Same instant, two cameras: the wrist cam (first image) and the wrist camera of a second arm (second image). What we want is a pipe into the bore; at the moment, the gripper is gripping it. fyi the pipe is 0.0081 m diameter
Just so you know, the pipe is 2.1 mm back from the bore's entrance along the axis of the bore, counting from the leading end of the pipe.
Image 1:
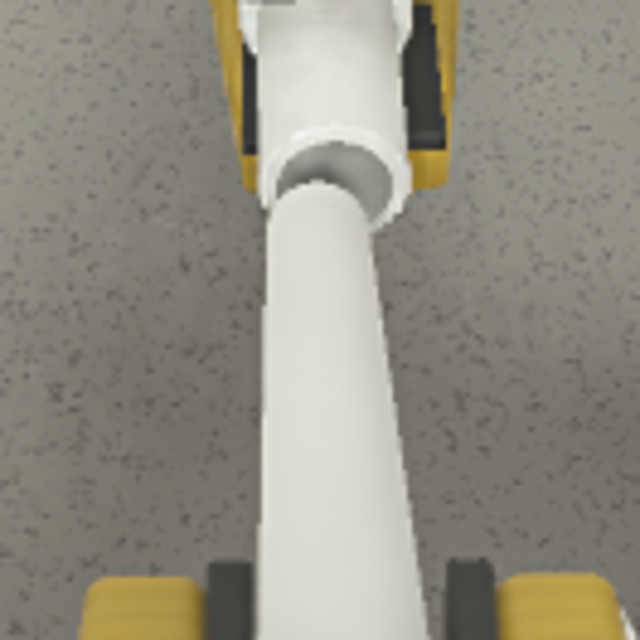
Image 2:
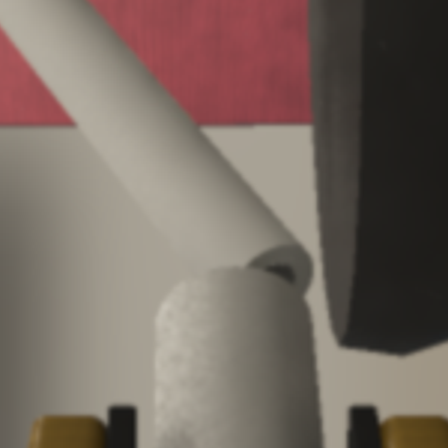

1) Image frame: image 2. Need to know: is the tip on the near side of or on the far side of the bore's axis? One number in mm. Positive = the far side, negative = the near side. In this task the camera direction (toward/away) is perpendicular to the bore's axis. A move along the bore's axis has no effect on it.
-1
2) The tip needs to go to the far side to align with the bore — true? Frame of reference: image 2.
Yes
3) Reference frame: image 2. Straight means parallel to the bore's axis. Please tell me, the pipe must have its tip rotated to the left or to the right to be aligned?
To the left.
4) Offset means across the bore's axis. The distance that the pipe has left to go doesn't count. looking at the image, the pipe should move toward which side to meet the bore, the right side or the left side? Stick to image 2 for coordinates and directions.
the left side
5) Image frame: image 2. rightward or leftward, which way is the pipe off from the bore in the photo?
rightward
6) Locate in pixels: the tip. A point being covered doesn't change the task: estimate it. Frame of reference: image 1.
(317, 233)
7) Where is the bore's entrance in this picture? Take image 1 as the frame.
(334, 187)
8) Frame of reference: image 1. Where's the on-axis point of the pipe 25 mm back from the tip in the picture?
(322, 309)
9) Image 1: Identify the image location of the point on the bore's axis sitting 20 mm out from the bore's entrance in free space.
(343, 365)
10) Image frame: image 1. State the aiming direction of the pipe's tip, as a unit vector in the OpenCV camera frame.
[0.02, 0.01, 1.00]
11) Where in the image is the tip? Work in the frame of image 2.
(270, 288)
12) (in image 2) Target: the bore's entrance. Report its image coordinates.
(234, 322)
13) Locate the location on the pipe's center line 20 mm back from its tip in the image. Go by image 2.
(151, 144)
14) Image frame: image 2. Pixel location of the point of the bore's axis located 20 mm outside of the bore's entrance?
(228, 154)
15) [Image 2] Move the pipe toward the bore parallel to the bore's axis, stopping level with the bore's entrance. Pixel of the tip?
(271, 307)
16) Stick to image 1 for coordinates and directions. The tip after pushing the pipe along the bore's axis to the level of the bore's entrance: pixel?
(317, 215)
